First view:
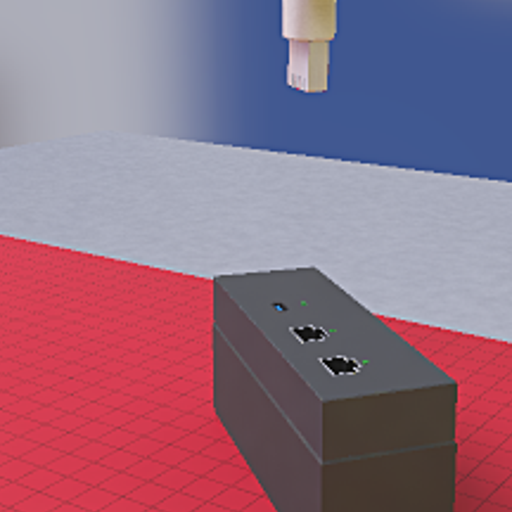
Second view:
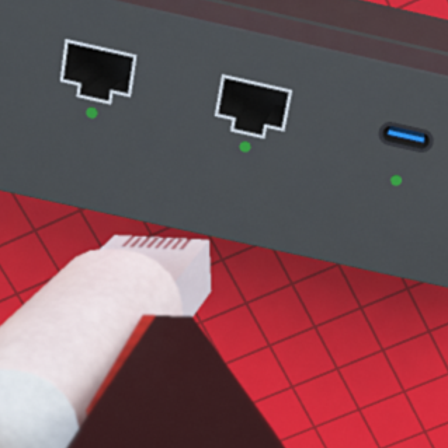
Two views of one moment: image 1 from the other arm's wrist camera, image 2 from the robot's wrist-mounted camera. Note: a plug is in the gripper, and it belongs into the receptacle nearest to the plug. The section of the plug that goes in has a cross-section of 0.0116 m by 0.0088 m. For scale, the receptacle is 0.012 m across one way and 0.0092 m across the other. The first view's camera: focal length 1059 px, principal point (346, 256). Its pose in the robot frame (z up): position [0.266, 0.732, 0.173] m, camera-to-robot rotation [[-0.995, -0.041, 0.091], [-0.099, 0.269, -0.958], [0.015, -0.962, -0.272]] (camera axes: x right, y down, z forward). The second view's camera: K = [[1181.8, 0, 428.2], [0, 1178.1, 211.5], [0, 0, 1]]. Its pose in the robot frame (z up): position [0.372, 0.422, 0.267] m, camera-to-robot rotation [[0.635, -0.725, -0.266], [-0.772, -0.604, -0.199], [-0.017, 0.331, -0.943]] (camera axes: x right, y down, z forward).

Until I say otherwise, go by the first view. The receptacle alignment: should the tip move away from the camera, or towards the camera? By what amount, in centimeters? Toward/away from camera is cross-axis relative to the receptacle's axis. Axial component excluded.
0.1 cm towards
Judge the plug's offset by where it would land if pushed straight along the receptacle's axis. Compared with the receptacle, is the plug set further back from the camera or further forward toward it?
Further back
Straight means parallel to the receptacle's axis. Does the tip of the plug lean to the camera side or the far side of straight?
It leans to the far side, by 4°.
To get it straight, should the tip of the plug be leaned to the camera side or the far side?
Lean it 4° to the camera side.
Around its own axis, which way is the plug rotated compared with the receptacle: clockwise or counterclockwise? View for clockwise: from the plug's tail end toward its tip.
counterclockwise
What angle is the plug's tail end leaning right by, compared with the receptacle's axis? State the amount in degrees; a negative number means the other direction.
1
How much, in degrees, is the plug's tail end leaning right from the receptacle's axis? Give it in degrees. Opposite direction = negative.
1
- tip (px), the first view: (307, 88)
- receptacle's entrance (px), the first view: (307, 334)
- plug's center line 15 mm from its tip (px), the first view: (308, 37)
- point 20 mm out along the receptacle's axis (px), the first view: (307, 274)
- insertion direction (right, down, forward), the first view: [-0.01, 0.96, 0.27]
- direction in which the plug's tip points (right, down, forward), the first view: [-0.04, 0.94, 0.34]
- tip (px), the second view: (163, 262)
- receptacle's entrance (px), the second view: (253, 103)
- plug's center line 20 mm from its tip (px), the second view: (105, 329)
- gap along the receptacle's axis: 7.8 cm
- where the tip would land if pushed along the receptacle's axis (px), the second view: (260, 105)
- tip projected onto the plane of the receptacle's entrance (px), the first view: (306, 332)
